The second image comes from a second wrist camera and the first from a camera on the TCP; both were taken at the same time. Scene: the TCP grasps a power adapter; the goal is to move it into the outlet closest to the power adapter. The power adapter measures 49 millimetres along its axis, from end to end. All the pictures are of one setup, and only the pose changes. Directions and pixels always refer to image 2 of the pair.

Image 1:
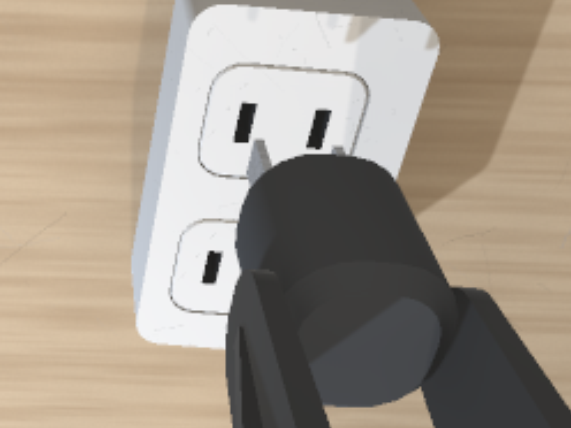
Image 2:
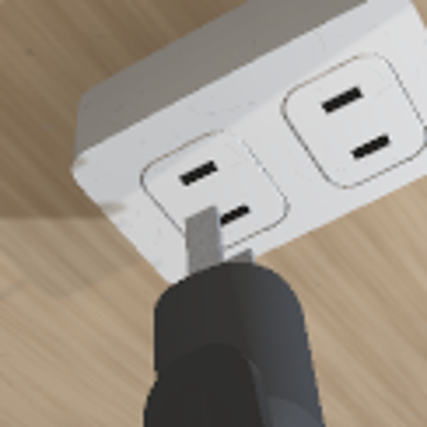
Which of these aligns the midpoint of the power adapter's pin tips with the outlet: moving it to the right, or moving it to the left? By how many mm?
0.0 mm
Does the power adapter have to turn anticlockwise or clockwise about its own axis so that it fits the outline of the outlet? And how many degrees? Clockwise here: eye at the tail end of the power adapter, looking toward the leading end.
0 degrees
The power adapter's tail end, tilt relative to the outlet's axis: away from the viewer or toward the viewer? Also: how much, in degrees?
0 degrees
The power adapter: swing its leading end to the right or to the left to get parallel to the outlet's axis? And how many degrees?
0 degrees
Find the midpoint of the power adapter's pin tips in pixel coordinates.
(219, 235)
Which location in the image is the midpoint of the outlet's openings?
(215, 195)
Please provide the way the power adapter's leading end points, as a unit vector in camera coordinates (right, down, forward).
[-0.10, -0.58, 0.80]

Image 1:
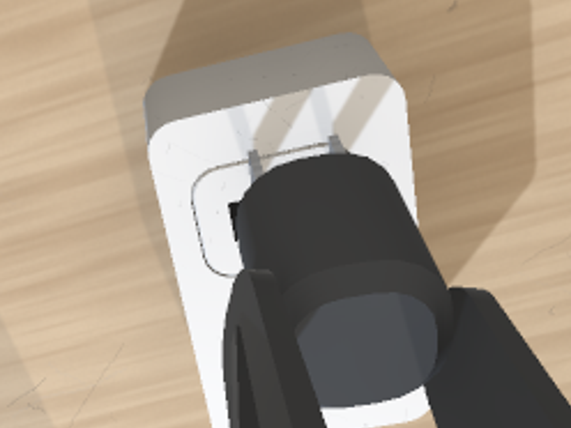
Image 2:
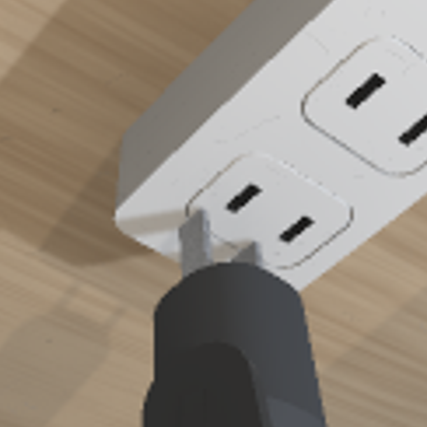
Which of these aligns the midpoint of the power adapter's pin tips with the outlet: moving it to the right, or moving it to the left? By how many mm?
right, 9.2 mm
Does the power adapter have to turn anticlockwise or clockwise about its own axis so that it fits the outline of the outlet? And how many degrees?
anticlockwise, 3 degrees
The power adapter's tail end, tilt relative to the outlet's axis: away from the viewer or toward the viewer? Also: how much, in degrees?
toward, 4 degrees
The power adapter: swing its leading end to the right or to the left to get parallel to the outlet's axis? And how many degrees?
right, 3 degrees
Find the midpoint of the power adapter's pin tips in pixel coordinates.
(219, 235)
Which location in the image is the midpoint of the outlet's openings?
(270, 214)
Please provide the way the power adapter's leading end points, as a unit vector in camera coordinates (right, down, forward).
[-0.10, -0.58, 0.80]

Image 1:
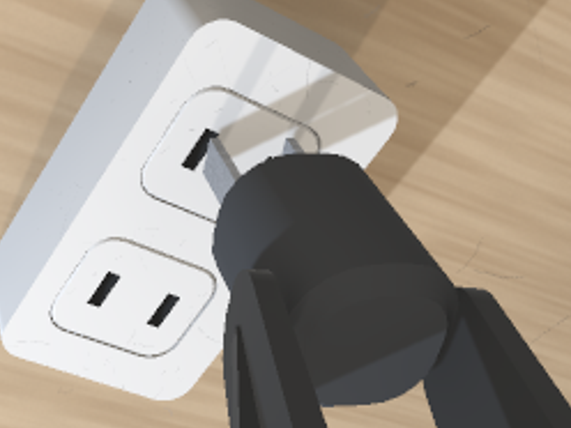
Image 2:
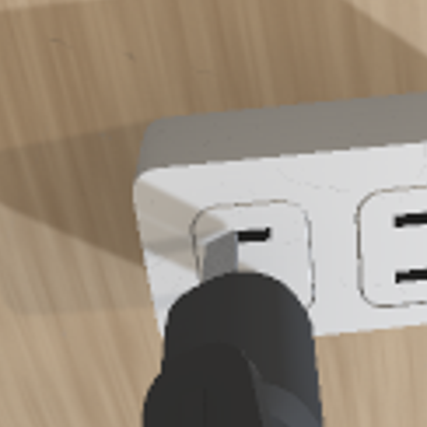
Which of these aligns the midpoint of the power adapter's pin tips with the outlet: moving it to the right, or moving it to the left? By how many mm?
right, 2.9 mm
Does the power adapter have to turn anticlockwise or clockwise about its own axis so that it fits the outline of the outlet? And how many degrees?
clockwise, 24 degrees
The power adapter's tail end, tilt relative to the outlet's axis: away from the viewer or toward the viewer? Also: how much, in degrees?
0 degrees
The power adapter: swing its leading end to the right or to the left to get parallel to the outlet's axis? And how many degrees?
0 degrees
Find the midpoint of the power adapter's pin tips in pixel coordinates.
(238, 263)
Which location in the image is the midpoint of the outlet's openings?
(254, 264)
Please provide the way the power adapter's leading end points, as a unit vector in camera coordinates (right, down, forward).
[-0.02, -0.44, 0.90]

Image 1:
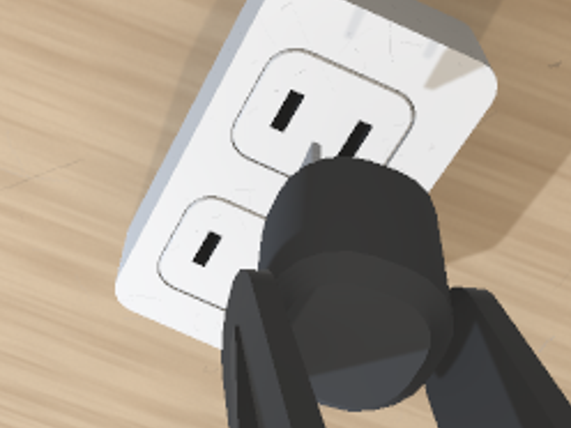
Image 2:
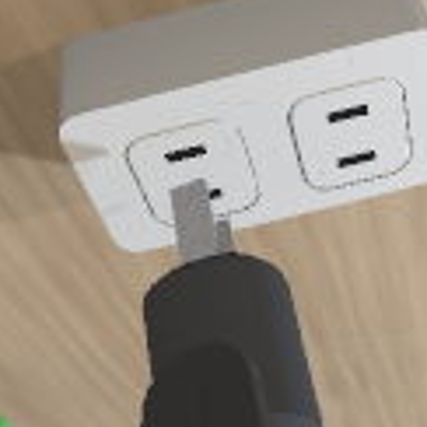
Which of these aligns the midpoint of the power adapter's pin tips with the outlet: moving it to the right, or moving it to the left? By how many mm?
left, 0.4 mm
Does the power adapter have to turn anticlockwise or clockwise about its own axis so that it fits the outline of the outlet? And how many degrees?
clockwise, 6 degrees
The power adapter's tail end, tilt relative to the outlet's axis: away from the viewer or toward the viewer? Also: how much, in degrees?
away, 2 degrees
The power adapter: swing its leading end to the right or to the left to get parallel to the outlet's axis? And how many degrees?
right, 2 degrees
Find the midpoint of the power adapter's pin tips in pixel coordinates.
(200, 204)
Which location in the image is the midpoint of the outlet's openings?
(194, 175)
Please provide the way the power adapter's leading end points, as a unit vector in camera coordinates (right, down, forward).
[-0.18, -0.73, 0.66]
